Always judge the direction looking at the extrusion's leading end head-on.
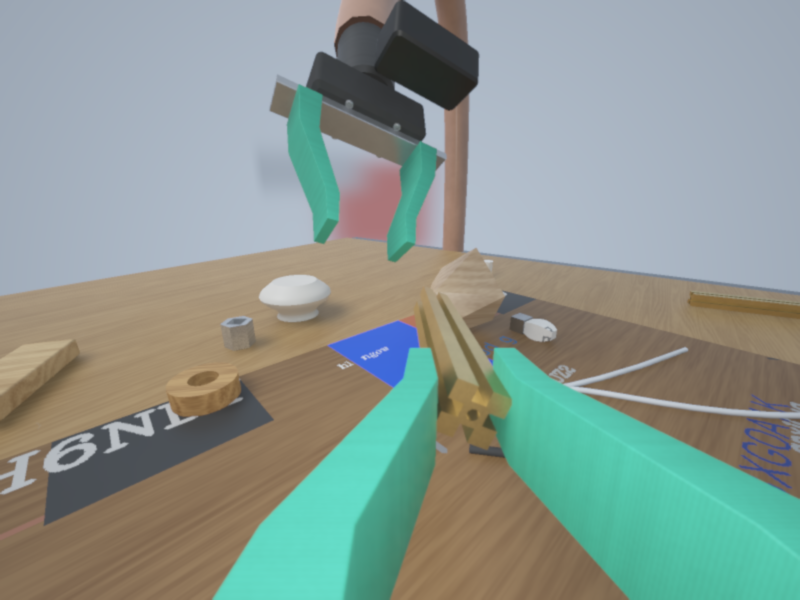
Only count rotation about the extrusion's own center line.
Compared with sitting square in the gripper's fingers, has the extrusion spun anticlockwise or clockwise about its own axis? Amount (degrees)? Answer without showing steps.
anticlockwise, 23 degrees
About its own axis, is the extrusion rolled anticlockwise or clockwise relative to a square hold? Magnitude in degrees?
anticlockwise, 23 degrees
